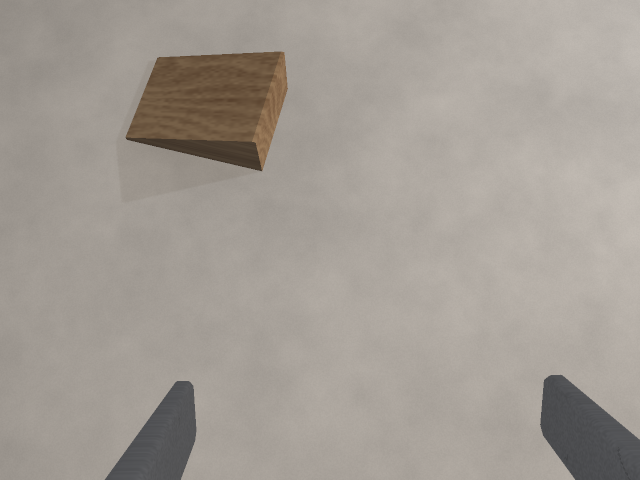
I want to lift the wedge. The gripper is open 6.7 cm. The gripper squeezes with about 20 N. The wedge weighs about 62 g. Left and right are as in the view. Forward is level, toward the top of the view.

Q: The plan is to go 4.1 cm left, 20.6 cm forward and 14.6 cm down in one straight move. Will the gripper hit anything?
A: No.
